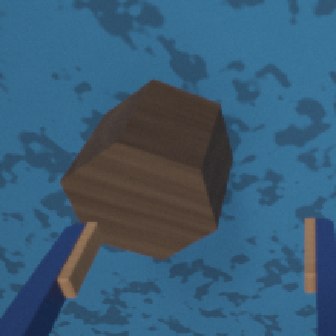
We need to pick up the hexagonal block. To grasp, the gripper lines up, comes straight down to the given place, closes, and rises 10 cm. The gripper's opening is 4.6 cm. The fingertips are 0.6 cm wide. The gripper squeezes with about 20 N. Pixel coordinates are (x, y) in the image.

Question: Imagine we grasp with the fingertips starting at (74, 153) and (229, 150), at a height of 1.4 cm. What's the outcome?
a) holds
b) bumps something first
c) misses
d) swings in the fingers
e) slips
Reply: a
